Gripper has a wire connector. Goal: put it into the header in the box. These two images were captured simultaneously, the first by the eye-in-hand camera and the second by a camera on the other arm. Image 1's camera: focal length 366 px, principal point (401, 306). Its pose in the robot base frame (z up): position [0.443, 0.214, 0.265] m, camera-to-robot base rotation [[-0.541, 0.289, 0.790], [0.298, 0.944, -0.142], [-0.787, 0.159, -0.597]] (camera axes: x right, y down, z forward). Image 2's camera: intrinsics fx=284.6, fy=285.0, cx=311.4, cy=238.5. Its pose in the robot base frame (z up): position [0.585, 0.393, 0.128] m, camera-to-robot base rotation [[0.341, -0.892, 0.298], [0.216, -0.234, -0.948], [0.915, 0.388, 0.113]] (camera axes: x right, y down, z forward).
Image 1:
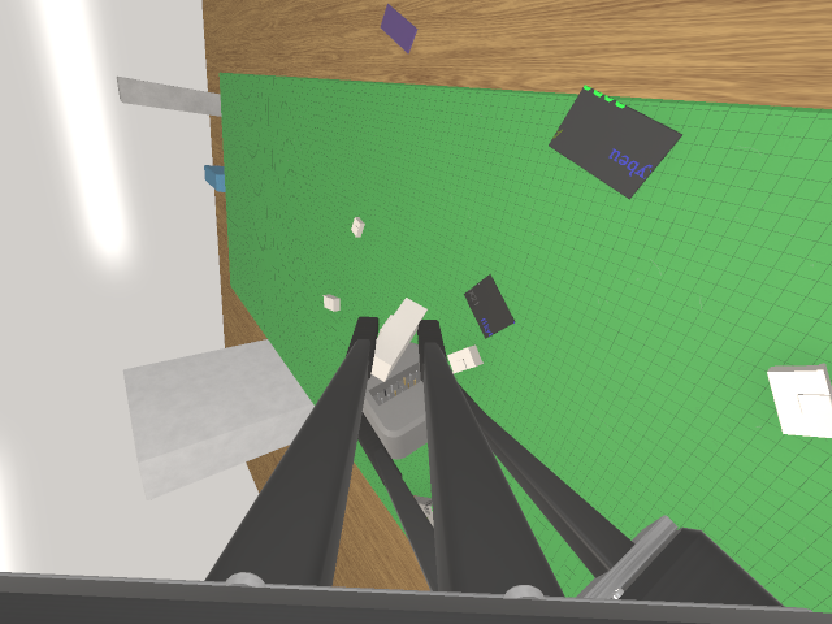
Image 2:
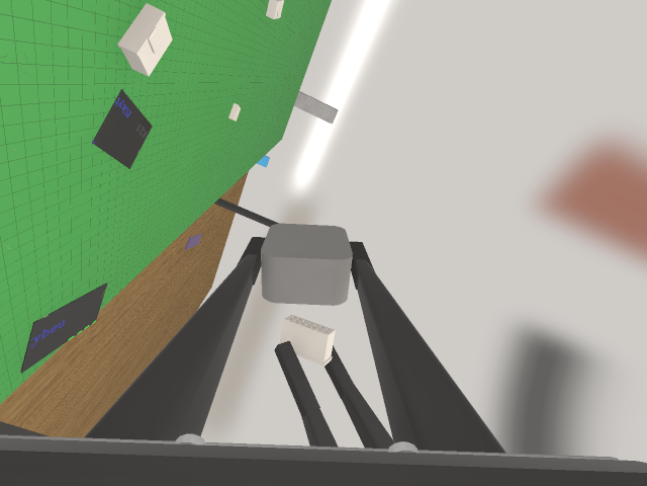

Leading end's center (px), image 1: (391, 349)
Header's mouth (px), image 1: (399, 383)
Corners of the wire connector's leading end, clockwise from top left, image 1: (398, 320), (416, 331), (384, 382), (364, 370)
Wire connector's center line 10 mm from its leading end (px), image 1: (395, 339)
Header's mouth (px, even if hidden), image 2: (307, 281)
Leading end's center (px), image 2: (309, 324)
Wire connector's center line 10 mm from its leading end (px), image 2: (306, 339)
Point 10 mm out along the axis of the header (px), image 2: (306, 296)
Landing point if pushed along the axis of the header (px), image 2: (311, 282)
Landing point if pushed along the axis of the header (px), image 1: (396, 385)
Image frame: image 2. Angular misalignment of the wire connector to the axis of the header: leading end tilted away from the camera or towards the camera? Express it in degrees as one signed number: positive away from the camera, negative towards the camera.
17
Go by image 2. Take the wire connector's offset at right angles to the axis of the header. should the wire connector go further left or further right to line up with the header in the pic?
further left
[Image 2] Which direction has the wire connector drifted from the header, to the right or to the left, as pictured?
It has drifted to the right.
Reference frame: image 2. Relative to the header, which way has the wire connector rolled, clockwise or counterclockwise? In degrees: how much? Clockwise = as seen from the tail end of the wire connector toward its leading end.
29° counterclockwise
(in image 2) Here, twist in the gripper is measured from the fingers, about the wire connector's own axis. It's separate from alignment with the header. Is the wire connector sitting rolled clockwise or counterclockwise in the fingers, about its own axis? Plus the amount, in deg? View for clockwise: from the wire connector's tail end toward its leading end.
27° clockwise
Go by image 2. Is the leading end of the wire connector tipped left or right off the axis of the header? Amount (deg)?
6° right
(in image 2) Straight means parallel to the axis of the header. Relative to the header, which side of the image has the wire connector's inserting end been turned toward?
Right
